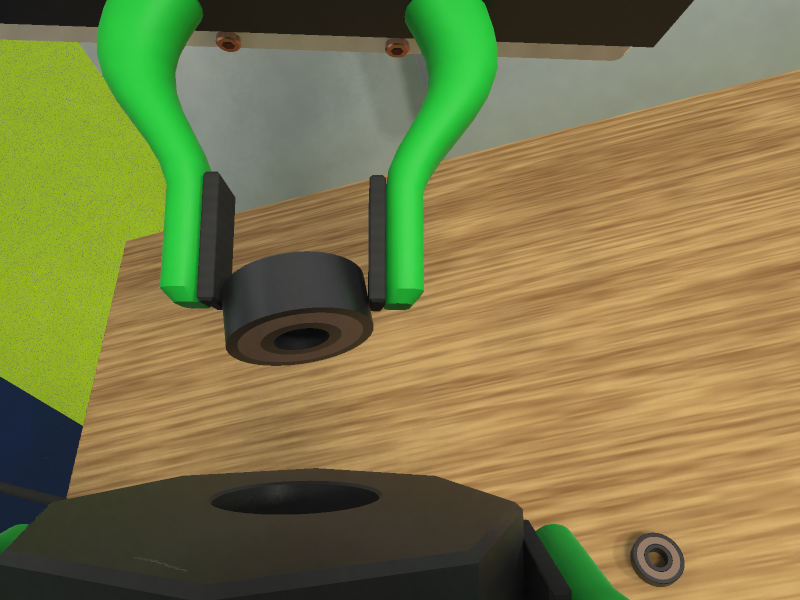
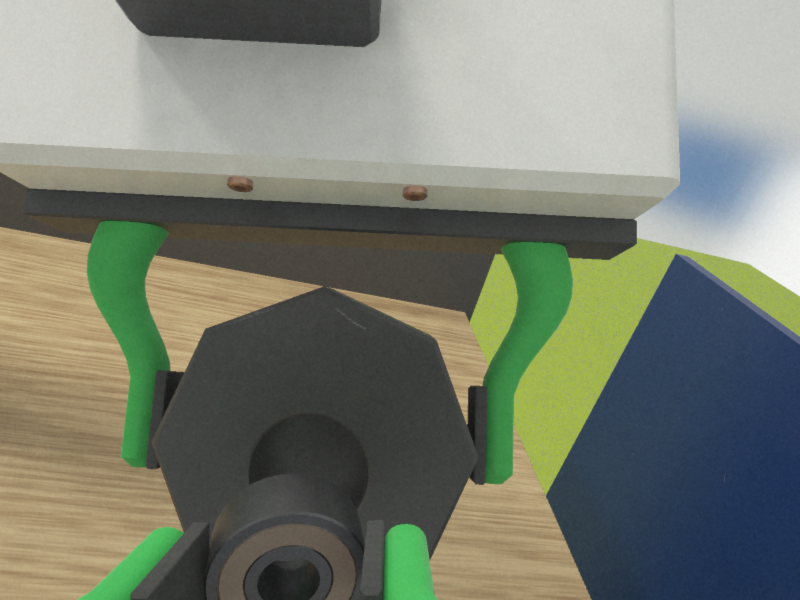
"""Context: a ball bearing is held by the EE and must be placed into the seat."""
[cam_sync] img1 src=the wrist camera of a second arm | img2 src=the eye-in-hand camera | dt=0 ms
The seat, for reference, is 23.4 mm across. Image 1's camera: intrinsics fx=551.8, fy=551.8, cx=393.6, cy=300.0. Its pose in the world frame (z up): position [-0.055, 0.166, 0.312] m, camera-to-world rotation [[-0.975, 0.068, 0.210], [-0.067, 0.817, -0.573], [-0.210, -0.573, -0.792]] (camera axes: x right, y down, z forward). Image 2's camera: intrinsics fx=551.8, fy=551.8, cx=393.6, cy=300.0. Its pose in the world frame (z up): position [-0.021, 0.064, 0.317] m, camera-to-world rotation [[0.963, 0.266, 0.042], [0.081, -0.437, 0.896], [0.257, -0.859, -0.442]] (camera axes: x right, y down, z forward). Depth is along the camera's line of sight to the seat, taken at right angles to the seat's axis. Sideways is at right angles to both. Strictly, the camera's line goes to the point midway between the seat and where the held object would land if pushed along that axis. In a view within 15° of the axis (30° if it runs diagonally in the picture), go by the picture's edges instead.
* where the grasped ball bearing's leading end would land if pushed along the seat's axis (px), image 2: (309, 488)
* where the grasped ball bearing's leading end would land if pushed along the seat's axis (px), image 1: (297, 491)
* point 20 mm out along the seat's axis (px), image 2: (289, 515)
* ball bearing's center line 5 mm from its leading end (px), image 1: (297, 310)
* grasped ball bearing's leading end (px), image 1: (301, 339)
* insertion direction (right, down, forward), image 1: [0.00, 0.99, -0.15]
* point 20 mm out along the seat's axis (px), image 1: (301, 354)
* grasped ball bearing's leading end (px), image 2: (288, 537)
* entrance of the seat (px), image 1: (297, 495)
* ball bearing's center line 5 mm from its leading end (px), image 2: (288, 561)
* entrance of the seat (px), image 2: (308, 475)
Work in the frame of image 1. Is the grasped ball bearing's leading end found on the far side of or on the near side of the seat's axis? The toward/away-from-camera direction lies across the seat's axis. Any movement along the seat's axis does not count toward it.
far side
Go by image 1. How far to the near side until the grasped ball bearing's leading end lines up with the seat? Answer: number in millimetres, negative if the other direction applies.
2.5
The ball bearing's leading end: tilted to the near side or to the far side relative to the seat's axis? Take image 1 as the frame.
near side
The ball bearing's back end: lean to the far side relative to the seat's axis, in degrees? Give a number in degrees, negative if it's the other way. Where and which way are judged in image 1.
17
